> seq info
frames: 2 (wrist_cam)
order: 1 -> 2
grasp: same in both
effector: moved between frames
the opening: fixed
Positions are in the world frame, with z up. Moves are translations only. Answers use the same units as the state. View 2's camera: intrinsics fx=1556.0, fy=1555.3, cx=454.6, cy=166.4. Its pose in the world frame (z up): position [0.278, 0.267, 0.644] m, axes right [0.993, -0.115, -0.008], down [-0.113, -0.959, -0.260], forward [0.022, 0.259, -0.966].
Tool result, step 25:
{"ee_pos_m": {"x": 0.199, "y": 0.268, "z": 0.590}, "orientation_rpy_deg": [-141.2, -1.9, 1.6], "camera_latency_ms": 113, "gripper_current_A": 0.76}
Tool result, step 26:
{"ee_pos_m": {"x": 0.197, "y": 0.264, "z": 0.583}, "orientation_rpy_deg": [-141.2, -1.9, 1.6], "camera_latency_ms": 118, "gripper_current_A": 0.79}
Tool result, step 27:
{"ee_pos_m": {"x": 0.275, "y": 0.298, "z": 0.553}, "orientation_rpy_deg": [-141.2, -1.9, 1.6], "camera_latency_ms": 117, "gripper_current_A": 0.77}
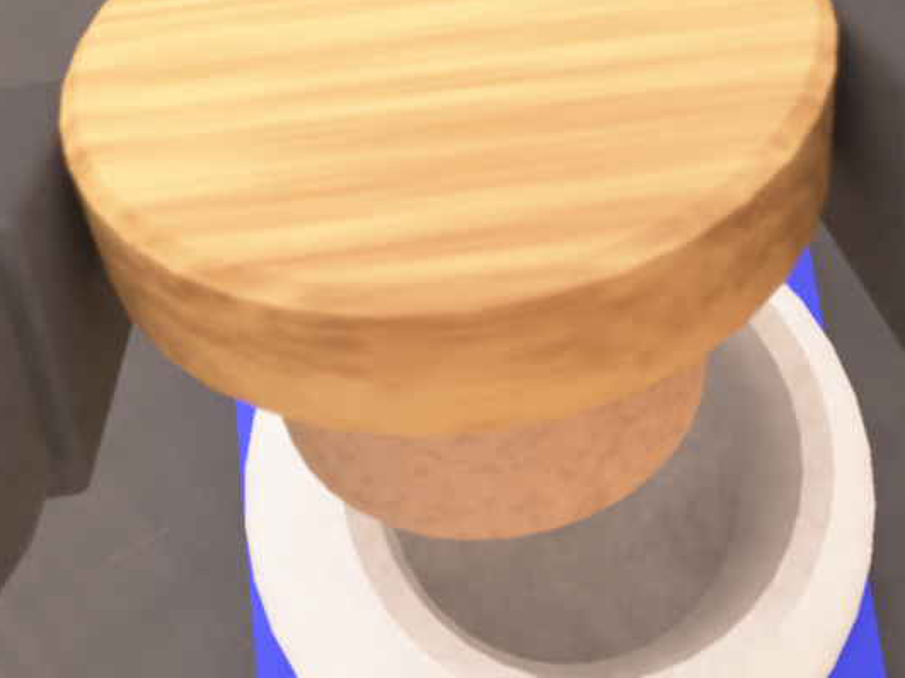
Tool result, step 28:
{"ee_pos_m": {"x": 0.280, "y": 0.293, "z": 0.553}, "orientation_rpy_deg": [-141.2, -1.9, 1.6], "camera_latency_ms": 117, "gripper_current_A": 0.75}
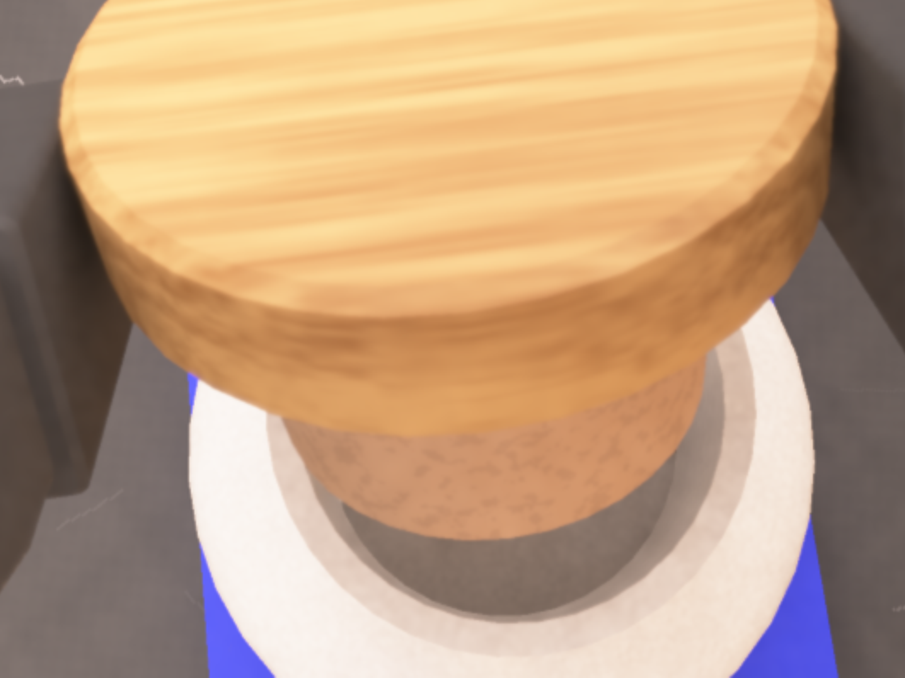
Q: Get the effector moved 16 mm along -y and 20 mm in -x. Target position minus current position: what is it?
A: {"x": -0.020, "y": -0.016, "z": 0.000}
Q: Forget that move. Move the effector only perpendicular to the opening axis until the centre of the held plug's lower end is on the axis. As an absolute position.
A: {"x": 0.281, "y": 0.291, "z": 0.553}
